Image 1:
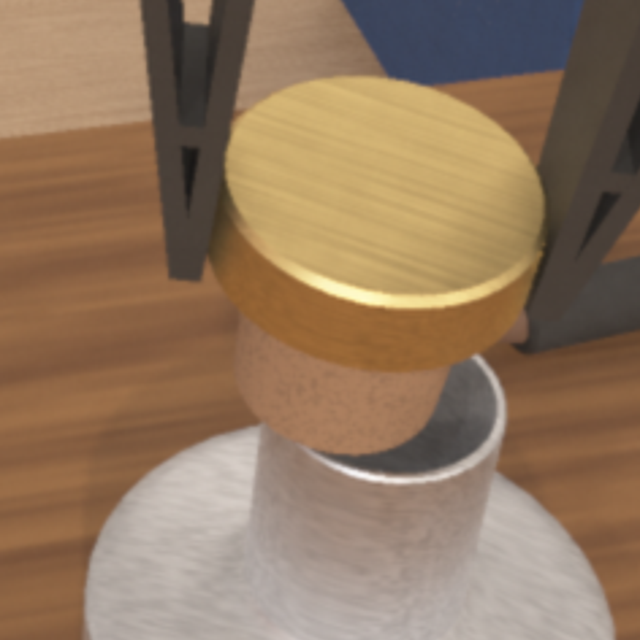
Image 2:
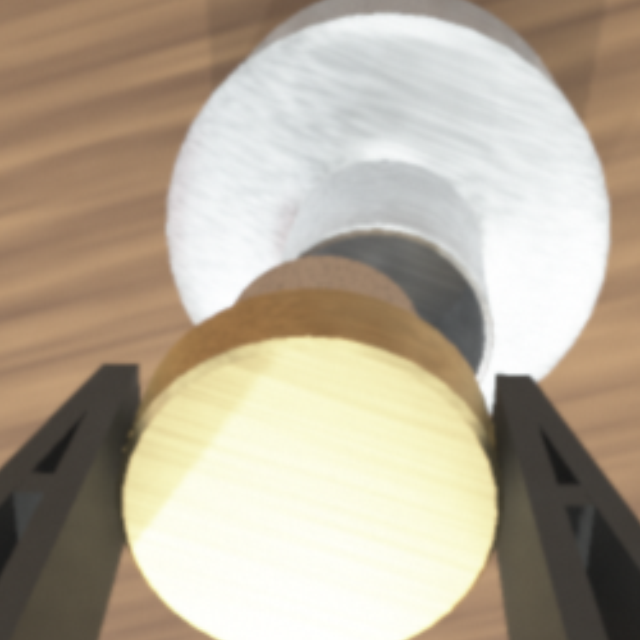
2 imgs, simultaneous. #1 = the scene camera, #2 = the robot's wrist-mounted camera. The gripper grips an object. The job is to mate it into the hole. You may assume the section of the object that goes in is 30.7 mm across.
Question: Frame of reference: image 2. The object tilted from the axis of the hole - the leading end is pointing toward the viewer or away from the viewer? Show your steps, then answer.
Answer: Leading end at (322, 348)
30 mm back along its center line: (313, 472)
If it were straight, that would be at (301, 453)
The difference has a component of 17.5 px away from the viewer
At about 7.64 px/mm, that's 17.5 / 7.64 = 2.3 mm
Its back end leans asin(2.3 / 30) = 4° that way, so its leading end points toward the viewer
Answer: toward

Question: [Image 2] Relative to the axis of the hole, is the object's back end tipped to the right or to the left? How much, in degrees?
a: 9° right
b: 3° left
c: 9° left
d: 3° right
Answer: d

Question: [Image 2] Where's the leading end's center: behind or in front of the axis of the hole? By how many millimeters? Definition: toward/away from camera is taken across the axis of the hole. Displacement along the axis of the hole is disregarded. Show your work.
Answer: Image 2: leading end at (322, 348), hole at (377, 337)
Image 1: leading end at (335, 374), hole at (386, 393)
Let g be the gap along the axis, d the offset away from image 2's camera, and s the offset to the right in image 2
s ≈ -7.5 mm
In image 2 it looks 2.3 mm out along the axis: 0.4 g + 0.92 d + 0.05 s = 2.3
In image 1 it looks 1.2 mm out along the axis: 0.73 g - 0.68 d + 0.04 s = 1.2
Solving: g = 3.4 mm, d = 1.4 mm
Answer: behind, 1.4 mm
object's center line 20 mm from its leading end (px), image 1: (360, 276)
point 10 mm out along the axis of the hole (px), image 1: (395, 341)
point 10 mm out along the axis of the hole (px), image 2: (374, 366)
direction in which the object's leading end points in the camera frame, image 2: [-0.01, -0.38, 0.93]
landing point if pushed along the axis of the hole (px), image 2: (324, 338)
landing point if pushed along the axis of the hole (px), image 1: (332, 392)
